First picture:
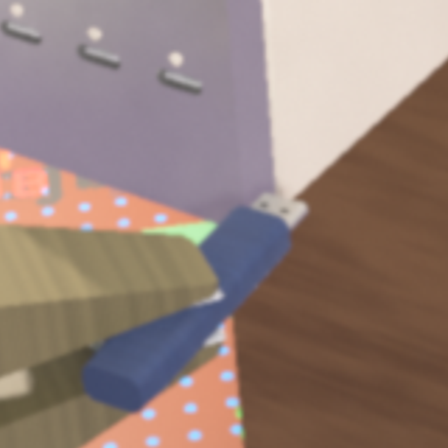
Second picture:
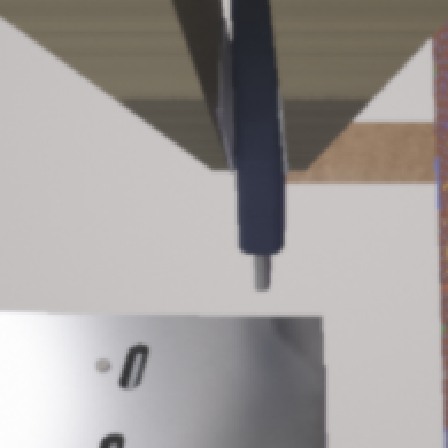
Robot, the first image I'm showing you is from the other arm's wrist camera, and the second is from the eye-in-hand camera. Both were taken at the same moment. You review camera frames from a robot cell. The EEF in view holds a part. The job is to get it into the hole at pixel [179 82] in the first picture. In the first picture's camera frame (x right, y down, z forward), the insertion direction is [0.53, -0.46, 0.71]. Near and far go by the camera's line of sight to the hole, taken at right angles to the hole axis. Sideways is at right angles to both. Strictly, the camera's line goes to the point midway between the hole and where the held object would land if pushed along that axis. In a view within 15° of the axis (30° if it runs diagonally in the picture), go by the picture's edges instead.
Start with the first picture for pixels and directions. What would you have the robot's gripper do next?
Tilt the part's tail end 3° toward the top of the picture and 3° away from the viewer, pivoting on its tip. Shift the part 25 mm toward the top of the picture and 1 mm away from the viewer. Then slide it straight in.

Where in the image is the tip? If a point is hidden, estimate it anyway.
[285, 203]

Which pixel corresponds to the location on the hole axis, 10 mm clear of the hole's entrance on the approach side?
[140, 112]

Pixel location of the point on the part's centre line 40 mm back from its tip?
[146, 352]

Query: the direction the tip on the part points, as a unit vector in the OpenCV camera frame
[0.47, -0.48, 0.74]

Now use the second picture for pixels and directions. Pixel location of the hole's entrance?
[134, 366]

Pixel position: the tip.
[263, 278]

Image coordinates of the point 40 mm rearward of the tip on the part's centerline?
[258, 27]

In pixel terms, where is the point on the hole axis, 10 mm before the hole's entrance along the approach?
[126, 307]

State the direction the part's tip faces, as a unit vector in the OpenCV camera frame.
[0.00, 0.91, 0.41]

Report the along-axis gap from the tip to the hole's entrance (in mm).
0 mm

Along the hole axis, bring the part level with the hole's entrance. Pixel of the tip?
[263, 280]

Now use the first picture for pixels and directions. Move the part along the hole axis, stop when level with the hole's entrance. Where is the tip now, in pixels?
[286, 201]
